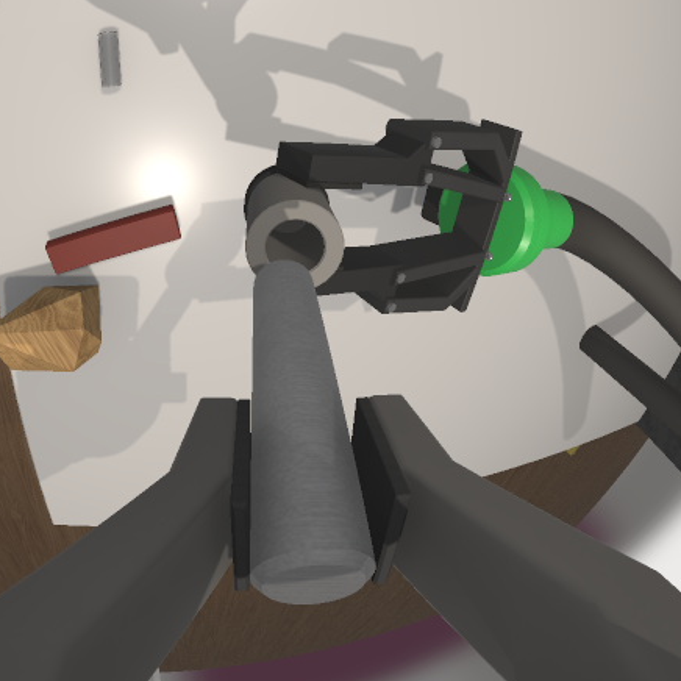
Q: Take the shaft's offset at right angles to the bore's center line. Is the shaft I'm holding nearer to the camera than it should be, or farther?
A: It's farther than it should be.
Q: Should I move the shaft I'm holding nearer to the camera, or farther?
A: I should move it nearer.
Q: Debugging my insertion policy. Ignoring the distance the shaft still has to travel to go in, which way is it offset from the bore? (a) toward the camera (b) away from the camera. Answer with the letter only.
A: b
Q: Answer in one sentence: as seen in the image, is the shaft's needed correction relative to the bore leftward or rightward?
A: Its needed correction is rightward.
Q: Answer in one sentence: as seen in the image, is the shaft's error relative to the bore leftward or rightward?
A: Its error is leftward.
